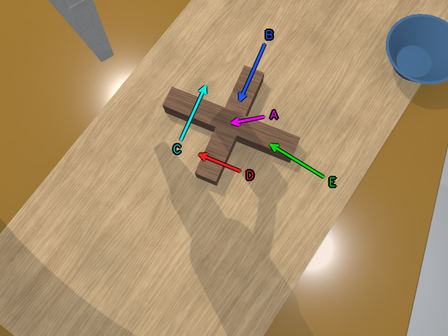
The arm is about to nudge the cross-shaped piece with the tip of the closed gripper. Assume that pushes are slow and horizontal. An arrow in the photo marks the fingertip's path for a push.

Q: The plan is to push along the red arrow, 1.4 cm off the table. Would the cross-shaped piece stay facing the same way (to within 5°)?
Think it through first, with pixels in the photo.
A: The push goes from (239, 170) to (199, 154).
In the photo, it goes mostly left.
The center of mass is at (230, 124).
The push's line passes below the center of mass.
Pushing left, below the center of mass, turns it clockwise.
Answer: No
